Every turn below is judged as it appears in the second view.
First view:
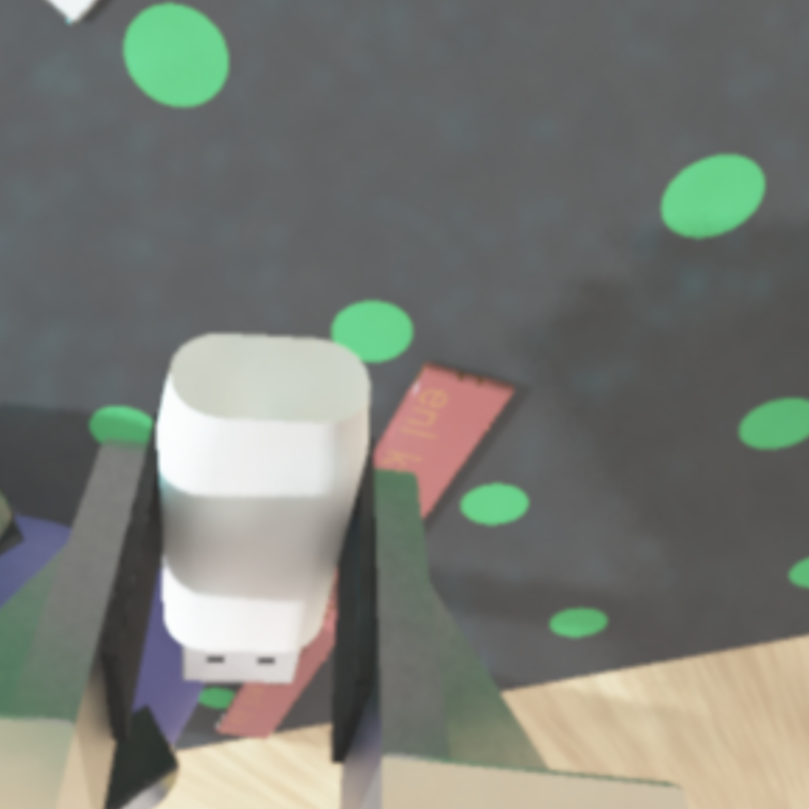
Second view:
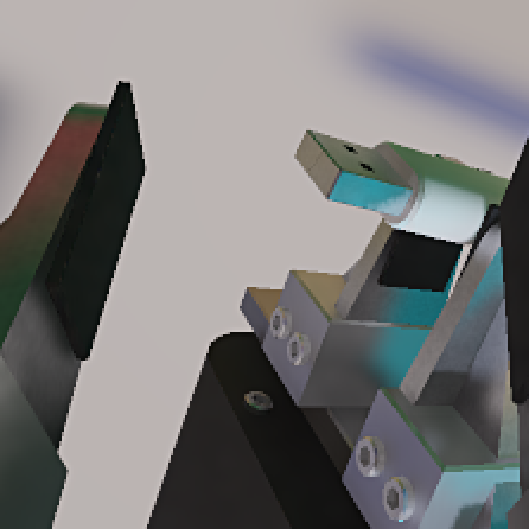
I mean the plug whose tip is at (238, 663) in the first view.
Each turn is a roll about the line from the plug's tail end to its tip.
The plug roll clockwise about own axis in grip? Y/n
Yes

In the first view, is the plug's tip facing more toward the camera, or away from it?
Away
